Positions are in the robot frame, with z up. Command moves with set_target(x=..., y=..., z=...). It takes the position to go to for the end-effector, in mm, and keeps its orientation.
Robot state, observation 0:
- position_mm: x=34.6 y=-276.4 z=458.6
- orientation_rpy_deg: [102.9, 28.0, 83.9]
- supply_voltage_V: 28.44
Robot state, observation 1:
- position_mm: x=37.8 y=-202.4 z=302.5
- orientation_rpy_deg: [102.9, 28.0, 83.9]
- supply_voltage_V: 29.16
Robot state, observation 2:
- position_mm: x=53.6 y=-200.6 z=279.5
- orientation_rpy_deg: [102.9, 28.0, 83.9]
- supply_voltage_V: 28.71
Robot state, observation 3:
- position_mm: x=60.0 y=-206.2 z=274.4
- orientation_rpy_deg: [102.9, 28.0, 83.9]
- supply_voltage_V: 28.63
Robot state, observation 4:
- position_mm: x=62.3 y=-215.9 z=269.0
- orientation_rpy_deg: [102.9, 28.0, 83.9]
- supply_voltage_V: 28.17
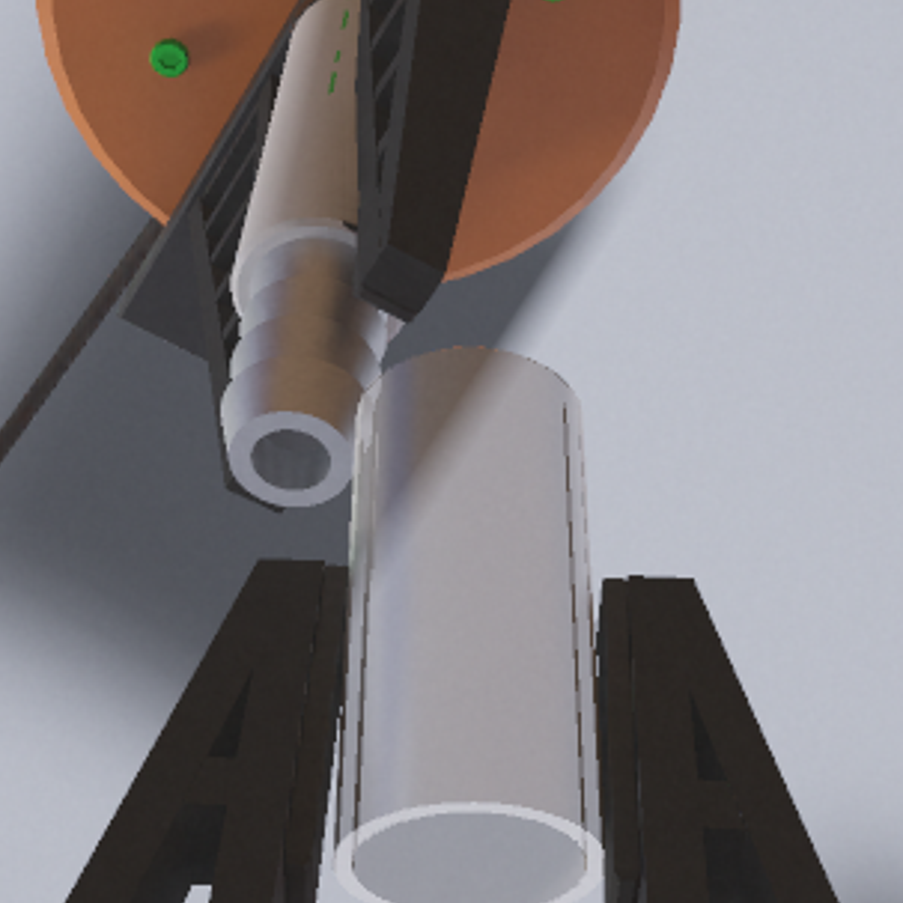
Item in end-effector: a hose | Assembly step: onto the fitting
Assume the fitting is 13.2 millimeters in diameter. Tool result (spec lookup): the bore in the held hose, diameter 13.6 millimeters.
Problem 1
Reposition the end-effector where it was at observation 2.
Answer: set_target(x=53.6, y=-200.6, z=279.5)
